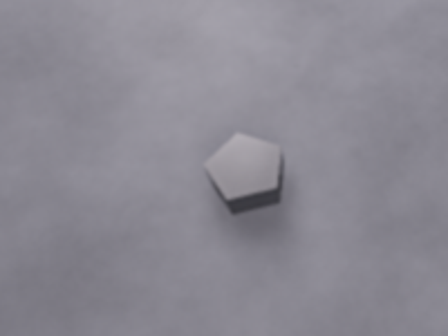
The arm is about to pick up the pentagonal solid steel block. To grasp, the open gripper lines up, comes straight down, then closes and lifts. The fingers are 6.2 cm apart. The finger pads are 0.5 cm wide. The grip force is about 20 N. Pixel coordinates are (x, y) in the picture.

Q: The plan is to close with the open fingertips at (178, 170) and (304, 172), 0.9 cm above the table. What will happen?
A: It's held firmly, and lifts cleanly.
